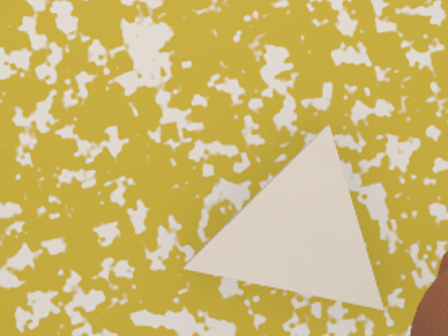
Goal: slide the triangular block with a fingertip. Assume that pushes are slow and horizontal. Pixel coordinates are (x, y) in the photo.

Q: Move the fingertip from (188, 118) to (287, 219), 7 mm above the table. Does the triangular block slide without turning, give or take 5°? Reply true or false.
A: true
